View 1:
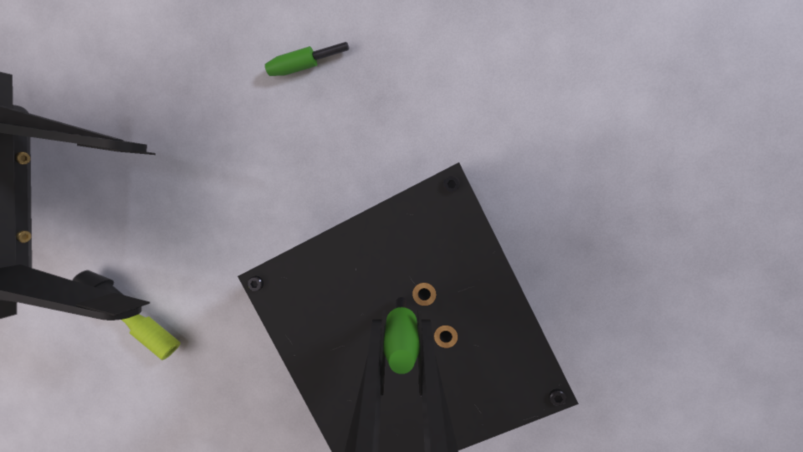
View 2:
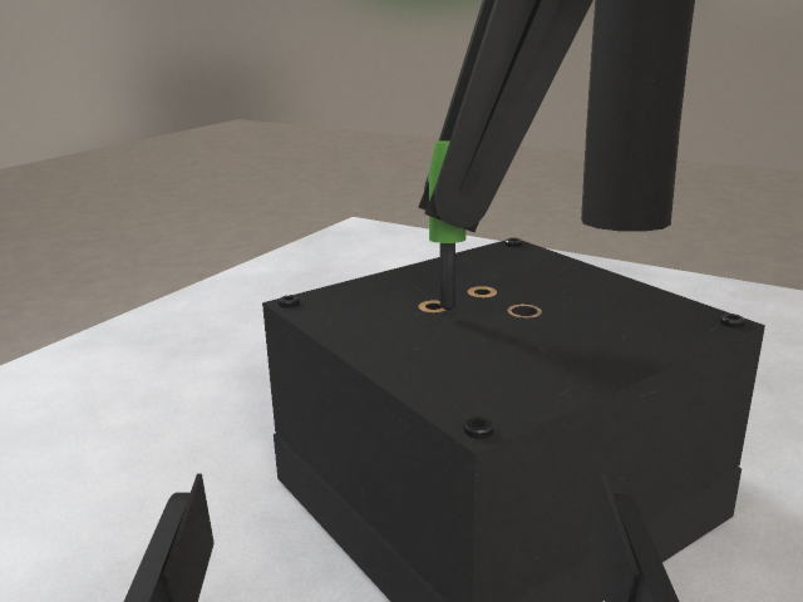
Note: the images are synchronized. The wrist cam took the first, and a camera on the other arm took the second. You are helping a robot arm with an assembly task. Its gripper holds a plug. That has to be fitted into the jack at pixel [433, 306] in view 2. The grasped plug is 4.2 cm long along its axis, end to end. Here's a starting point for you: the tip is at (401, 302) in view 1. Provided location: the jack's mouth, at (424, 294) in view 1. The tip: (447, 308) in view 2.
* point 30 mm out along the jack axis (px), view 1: (419, 326)
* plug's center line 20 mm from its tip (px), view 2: (447, 231)
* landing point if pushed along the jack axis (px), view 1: (402, 299)
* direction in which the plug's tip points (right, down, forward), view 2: [0.02, 0.96, 0.28]
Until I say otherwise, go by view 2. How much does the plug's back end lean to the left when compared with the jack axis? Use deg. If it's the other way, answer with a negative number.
0
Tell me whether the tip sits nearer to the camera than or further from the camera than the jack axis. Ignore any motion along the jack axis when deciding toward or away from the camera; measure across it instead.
nearer
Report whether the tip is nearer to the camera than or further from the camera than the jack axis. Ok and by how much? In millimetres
7.3 mm nearer
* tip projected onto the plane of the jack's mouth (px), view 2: (447, 317)
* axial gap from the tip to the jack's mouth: 2.7 mm
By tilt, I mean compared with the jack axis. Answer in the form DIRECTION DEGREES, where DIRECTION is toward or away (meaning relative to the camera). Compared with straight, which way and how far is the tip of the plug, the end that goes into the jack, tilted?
toward 6
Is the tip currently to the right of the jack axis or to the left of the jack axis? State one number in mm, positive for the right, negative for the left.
3.6
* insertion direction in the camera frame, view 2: [0.02, 0.92, 0.38]
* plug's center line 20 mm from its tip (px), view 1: (401, 324)
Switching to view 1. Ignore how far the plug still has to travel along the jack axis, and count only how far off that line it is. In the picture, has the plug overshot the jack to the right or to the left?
It has overshot to the left.
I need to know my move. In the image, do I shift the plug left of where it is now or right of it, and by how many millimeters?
Right of it, 7.1 mm
